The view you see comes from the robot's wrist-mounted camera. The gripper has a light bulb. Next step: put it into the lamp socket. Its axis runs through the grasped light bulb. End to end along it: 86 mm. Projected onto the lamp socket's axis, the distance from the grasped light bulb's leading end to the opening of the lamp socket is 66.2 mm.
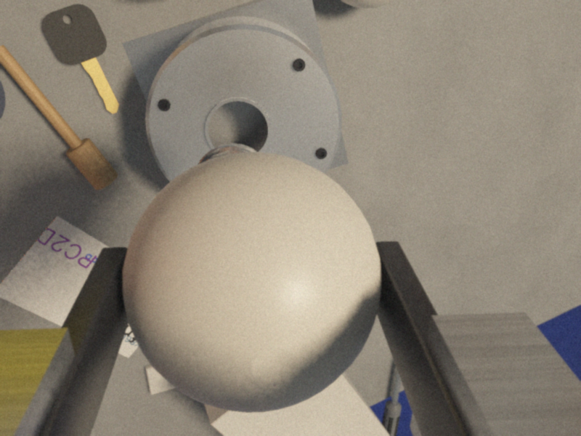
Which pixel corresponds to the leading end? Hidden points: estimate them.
[232, 179]
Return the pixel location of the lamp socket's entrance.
[238, 130]
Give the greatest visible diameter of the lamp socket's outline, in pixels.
60
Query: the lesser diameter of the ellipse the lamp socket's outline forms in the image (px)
57
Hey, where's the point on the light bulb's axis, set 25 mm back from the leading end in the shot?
[239, 212]
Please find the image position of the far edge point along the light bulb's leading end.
[232, 211]
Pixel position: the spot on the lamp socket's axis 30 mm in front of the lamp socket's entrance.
[238, 153]
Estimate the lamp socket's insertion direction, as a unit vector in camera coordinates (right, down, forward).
[-0.10, -0.46, 0.88]
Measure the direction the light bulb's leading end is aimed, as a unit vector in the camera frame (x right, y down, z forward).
[-0.19, -0.44, 0.88]
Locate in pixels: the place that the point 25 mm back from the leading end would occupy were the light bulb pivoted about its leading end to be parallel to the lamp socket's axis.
[231, 213]
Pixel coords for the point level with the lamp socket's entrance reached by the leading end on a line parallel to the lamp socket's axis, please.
[233, 122]
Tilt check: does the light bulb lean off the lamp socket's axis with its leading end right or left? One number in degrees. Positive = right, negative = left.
-5
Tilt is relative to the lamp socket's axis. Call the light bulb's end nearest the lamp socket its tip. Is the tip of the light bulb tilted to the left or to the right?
The tip is tilted to the left.
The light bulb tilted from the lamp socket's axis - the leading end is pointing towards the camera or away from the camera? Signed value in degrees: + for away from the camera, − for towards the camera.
1
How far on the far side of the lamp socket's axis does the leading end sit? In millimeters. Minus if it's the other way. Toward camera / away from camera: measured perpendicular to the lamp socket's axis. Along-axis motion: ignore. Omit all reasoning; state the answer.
-4.0
